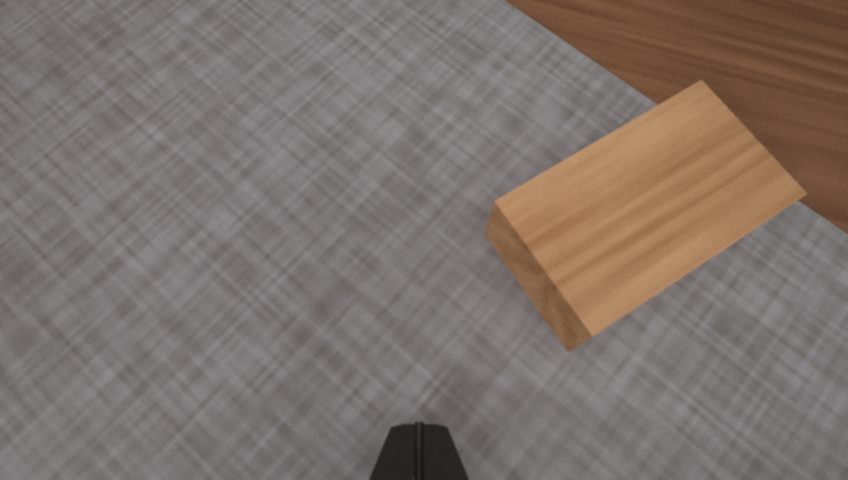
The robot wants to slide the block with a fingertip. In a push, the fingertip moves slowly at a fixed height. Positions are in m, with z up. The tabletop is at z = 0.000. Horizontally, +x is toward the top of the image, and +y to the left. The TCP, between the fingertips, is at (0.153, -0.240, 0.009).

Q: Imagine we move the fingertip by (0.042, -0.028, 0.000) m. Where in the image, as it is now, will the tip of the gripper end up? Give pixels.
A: (540, 245)

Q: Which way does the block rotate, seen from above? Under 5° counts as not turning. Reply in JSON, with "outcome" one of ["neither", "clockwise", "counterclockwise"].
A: {"outcome": "clockwise"}
